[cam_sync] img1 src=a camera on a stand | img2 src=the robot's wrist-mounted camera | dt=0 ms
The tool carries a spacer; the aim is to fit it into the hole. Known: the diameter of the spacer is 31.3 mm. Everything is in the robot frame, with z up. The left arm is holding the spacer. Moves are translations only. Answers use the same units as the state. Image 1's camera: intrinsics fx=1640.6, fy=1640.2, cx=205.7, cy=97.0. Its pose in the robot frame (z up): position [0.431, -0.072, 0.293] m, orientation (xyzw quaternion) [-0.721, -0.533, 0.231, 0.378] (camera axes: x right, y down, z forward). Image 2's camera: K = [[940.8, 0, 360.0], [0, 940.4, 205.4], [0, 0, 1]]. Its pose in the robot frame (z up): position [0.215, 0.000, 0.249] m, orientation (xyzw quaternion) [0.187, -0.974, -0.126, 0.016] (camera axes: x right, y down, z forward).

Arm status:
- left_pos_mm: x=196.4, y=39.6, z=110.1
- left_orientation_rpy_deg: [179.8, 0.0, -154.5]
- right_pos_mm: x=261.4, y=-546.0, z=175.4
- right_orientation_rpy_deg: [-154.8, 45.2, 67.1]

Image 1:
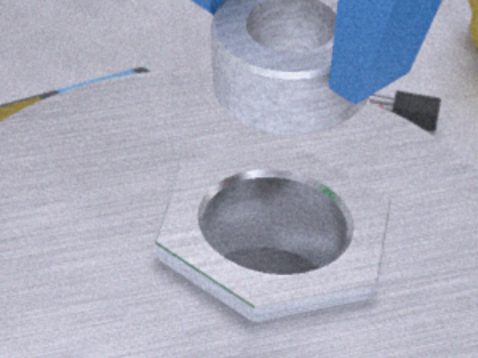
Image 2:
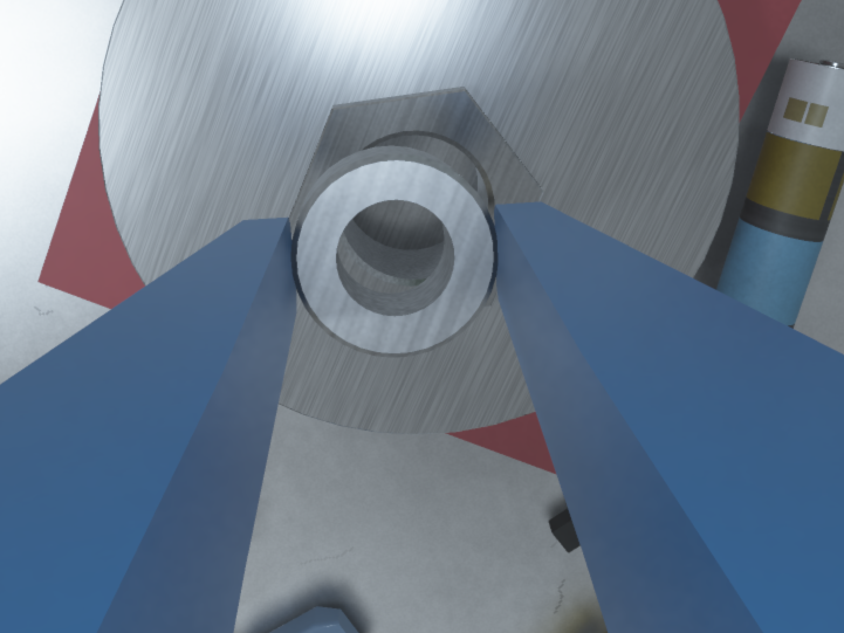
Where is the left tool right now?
x=196.4, y=39.6, z=110.1
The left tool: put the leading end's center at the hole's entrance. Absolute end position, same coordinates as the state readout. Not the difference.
x=188.8, y=43.5, z=66.1
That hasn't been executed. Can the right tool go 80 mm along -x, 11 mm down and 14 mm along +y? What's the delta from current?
x=-80.0, y=14.0, z=-11.0
